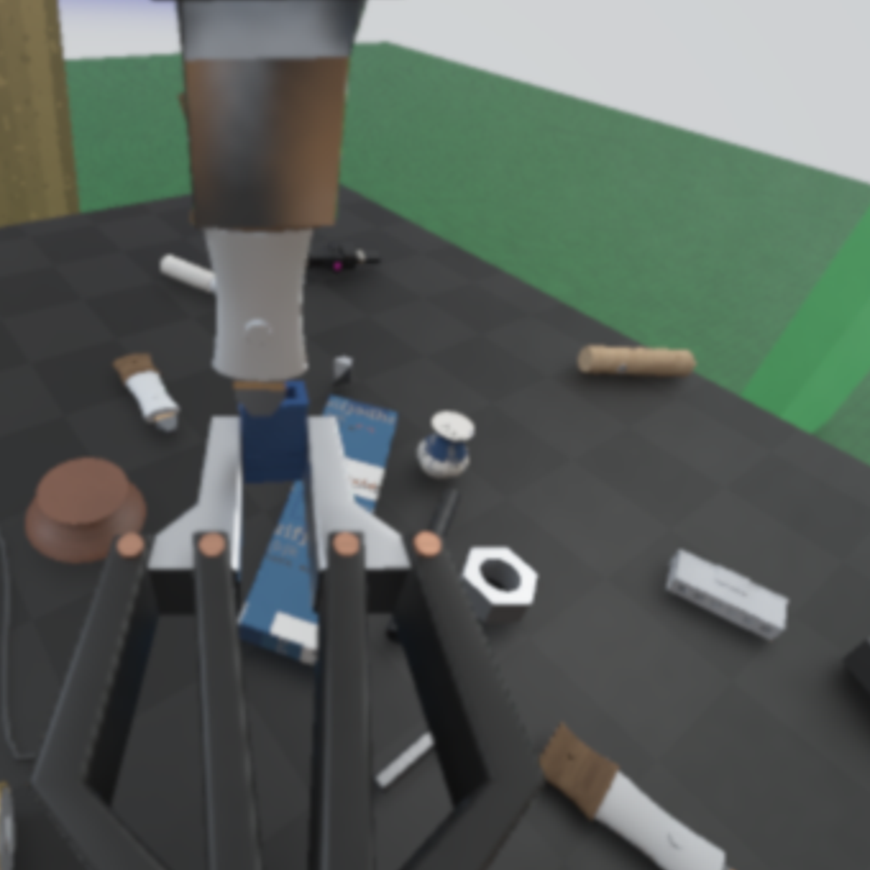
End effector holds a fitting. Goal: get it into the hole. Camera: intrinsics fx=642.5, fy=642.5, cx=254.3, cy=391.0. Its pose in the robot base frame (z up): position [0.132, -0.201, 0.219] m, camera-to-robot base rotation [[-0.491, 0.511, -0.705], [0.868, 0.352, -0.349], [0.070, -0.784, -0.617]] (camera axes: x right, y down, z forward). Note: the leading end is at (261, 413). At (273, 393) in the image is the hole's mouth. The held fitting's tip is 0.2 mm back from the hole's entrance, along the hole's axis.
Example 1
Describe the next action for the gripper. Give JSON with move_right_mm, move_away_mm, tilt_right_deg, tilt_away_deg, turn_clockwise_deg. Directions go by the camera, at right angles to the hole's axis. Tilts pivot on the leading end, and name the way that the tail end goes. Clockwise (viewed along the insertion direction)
{"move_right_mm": 2.6, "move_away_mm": 6.8, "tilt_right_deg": 1, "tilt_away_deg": 5, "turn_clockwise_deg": -9}
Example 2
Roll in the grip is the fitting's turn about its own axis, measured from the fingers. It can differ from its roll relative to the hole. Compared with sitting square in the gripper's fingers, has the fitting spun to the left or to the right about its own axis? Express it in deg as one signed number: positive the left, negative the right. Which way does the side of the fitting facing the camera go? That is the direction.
8
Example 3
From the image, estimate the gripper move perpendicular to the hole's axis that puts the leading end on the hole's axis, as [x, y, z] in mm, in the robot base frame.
[-7.2, -1.0, 0.3]
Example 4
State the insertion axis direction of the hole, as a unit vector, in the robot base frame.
[-0.04, 0.06, -1.00]
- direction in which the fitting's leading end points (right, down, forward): [0.02, 0.72, 0.69]
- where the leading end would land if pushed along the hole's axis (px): (261, 413)
